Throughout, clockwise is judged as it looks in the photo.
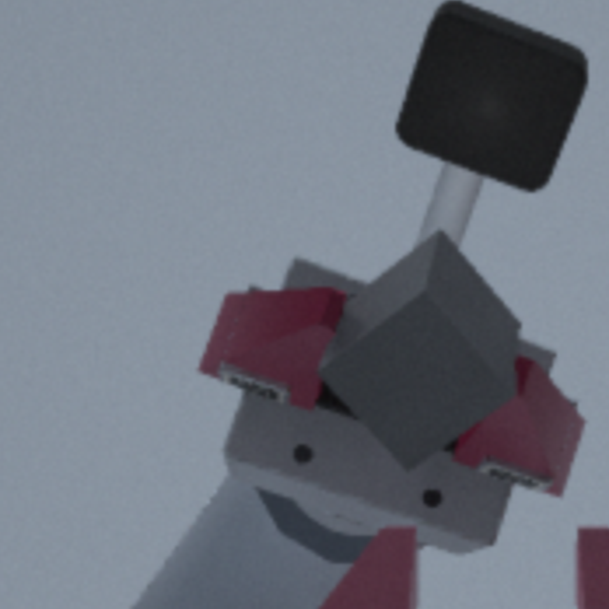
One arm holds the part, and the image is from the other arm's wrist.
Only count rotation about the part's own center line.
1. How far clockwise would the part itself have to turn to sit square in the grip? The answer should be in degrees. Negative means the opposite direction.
-31.0
